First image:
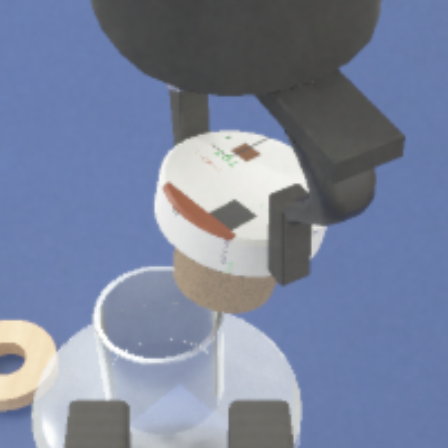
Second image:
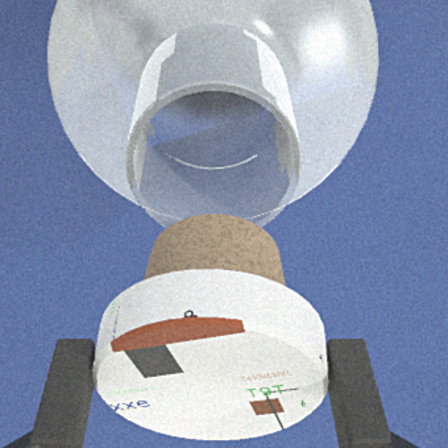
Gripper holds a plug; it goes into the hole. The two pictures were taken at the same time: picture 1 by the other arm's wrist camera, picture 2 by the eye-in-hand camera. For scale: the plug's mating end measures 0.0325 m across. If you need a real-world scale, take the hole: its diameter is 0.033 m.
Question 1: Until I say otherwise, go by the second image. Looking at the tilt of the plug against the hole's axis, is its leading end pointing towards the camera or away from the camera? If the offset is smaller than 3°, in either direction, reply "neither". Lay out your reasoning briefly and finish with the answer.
If it were straight, the plug would be seen about 37° from end-on
It's seen about 48° from end-on
Its back end leans 48 - 37 = 11° away from the camera, so its leading end points towards the camera
Answer: towards
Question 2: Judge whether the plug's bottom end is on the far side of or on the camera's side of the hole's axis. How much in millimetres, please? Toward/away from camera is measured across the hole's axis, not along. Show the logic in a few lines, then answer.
The second image: leading end at [215, 260], hole at [213, 168]
The first image: leading end at [223, 276], hole at [158, 312]
Let g be the gap along the axis, d the offset away from the second image's camera, and s the offset to the right in the second image
s ≈ 0.3 mm
In the second image it looks 20.1 mm out along the axis: 0.48 g + 0.88 d = 20.1
In the first image it looks 19.4 mm across the axis (right is positive): 0.92 d - 0.38 s = 19.4
Solving: g = 3.0 mm, d = 21.2 mm
Answer: far side, 21.2 mm
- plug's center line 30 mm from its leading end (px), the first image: [245, 193]
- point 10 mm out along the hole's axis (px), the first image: [155, 288]
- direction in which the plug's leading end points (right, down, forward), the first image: [-0.15, 0.65, 0.74]
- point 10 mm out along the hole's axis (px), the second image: [213, 194]
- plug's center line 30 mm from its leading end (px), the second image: [210, 374]
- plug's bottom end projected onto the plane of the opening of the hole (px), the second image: [215, 251]
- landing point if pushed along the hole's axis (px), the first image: [223, 284]
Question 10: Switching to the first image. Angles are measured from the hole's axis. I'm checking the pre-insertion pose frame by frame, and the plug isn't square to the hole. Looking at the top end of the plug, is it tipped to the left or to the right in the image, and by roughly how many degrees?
To the right, about 11°
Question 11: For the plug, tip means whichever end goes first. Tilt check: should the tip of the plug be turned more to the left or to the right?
right
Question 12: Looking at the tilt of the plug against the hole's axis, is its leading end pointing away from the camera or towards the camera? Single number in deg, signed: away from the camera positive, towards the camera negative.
-3
